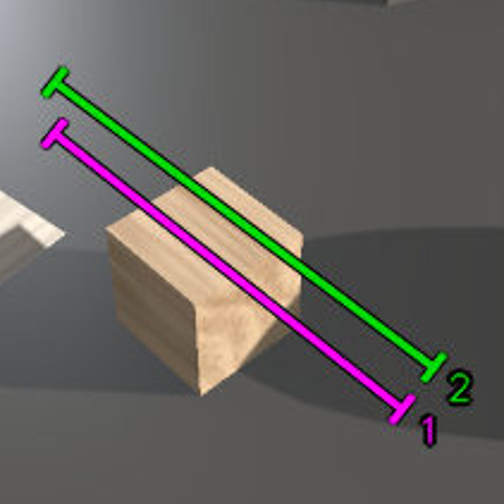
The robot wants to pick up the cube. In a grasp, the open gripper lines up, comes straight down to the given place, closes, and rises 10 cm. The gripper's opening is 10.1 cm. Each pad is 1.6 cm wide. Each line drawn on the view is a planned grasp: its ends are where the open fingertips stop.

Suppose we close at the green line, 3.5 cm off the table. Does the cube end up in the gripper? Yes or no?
No
